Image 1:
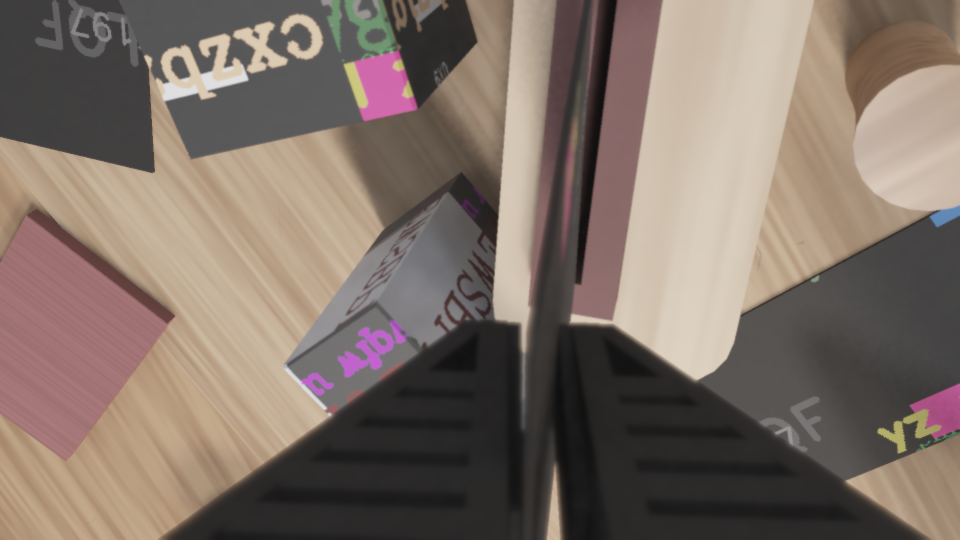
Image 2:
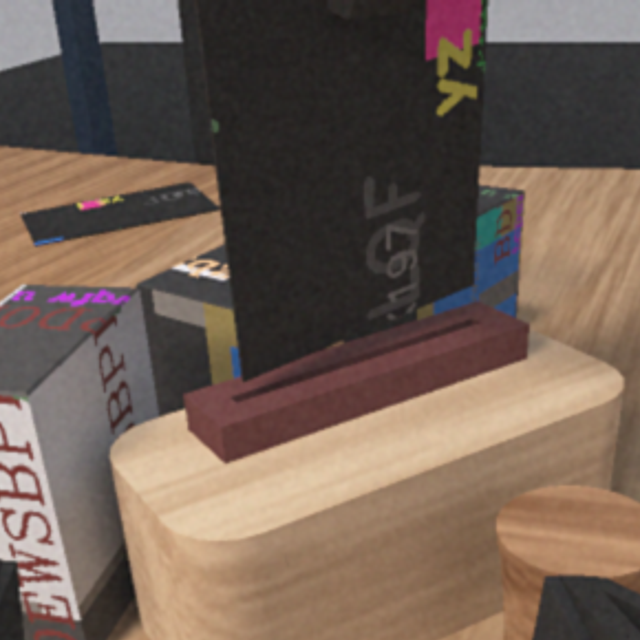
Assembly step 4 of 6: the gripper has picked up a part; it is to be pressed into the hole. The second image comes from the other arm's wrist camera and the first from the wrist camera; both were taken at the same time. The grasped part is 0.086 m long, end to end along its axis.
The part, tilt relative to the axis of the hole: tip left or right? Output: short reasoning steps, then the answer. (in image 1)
Tip at (581, 142)
50 mm back along its center line: (557, 329)
If it were straight, that would be at (519, 299)
The difference has a component of 46.1 px right
At about 8.66 px/mm, that's 46.1 / 8.66 = 5.3 mm
Its back end leans asin(5.3 / 50) = 6° that way, so its tip points left
Final answer: Left
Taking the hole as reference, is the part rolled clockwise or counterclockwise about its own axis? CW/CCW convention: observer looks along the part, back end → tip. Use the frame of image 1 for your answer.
Counterclockwise
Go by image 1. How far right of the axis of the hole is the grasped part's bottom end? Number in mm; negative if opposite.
-1.3
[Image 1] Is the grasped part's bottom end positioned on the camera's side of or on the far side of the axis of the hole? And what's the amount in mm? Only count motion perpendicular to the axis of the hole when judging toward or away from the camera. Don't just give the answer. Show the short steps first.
Image 1: tip at (581, 142), hole at (590, 140)
Image 2: tip at (362, 331), hole at (361, 358)
Let g be the gap along the axis, d the offset away from image 1's camera, and s the offset to the right in image 1
s ≈ -1.3 mm
In image 1 it looks 0.9 mm out along the axis: 0.38 g + 0.93 d + 0.01 s = 0.9
In image 2 it looks 5.1 mm out along the axis: 0.91 g - 0.14 d - 0.4 s = 5.1
Solving: g = 4.9 mm, d = -1.0 mm
Final answer: 1.0 mm to the camera's side
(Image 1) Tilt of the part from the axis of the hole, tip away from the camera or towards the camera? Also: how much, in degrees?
3° towards
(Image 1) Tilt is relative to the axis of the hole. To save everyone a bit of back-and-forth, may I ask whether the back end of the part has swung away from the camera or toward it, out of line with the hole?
Away
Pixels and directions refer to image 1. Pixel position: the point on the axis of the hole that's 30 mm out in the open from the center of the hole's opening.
(562, 217)
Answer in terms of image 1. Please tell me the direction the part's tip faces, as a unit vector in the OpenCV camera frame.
[0.15, -0.55, 0.82]
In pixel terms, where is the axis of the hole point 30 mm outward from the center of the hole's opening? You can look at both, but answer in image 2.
(357, 203)
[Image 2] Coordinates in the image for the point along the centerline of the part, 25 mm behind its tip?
(359, 206)
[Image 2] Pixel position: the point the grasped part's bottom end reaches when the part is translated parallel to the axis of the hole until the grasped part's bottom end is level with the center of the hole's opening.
(363, 354)
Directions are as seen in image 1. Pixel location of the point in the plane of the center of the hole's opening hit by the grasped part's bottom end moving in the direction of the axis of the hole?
(585, 132)
